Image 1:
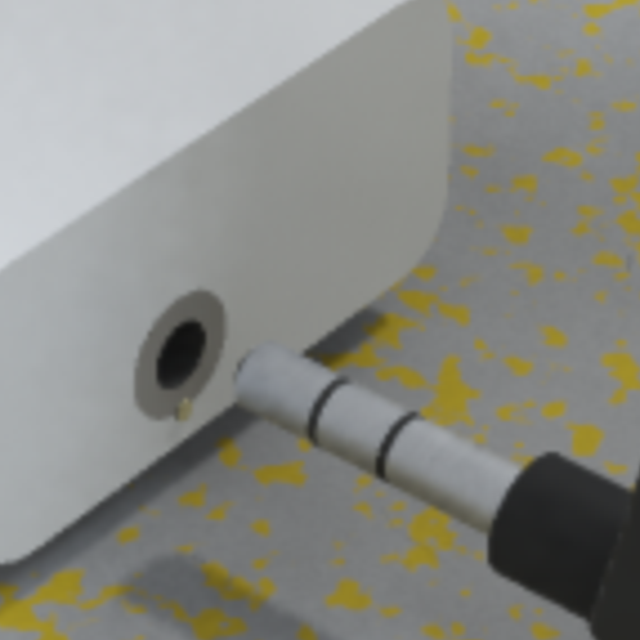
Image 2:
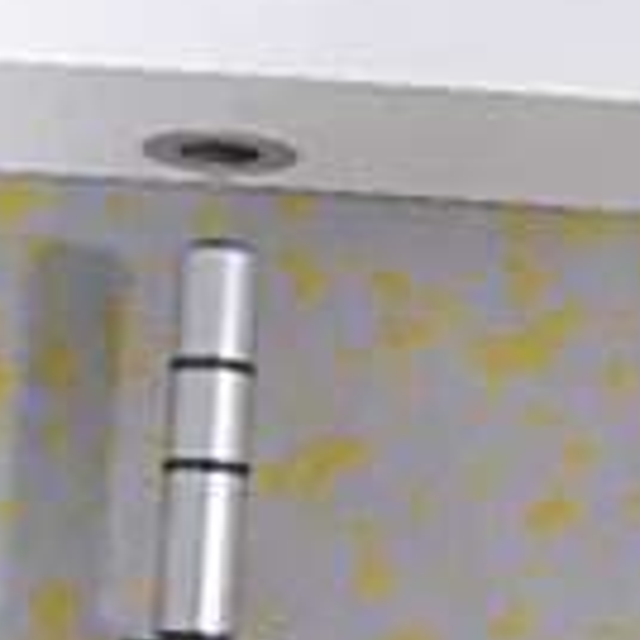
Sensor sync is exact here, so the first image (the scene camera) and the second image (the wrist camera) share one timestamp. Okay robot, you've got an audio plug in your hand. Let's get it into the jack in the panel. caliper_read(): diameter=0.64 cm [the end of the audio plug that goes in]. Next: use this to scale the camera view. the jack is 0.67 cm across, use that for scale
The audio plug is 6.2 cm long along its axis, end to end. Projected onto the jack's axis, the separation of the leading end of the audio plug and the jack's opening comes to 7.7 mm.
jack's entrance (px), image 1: (180, 355)
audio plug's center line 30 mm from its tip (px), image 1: (528, 513)
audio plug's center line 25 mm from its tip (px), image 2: (199, 578)
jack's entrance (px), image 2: (219, 152)
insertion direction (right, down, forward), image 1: [-0.77, -0.43, 0.48]
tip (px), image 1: (250, 370)
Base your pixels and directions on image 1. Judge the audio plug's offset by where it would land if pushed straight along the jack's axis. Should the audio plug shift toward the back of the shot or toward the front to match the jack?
Toward the back
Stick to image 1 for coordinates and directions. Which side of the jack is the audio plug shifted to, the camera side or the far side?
The camera side, 0.9 mm.
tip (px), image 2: (221, 246)
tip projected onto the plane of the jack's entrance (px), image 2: (227, 147)
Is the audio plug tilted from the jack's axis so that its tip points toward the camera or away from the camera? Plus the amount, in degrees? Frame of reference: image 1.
0 degrees
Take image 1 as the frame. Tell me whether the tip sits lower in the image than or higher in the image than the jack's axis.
higher
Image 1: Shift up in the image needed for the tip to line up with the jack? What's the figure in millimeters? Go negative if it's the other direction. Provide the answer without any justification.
-1.6
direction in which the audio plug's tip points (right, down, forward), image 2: [0.07, -0.98, 0.16]
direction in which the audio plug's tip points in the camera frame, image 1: [-0.76, -0.44, 0.47]
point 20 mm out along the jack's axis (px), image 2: (204, 410)
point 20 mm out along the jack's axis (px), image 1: (357, 445)
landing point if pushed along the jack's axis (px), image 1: (183, 336)
